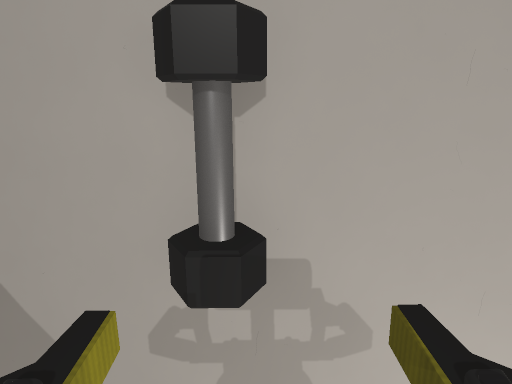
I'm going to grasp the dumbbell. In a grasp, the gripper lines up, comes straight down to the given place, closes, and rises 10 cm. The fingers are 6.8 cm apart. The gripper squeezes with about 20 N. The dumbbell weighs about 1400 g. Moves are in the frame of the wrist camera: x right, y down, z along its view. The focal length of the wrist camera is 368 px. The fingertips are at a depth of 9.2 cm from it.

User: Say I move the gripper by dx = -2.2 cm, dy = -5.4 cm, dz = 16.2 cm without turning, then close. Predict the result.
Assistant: It's held firmly, and lifts cleanly.

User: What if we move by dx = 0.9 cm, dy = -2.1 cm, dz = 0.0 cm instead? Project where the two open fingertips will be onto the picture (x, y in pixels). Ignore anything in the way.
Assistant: [154, 246] and [425, 241]

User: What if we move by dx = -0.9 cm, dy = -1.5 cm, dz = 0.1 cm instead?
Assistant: [85, 270] and [354, 265]
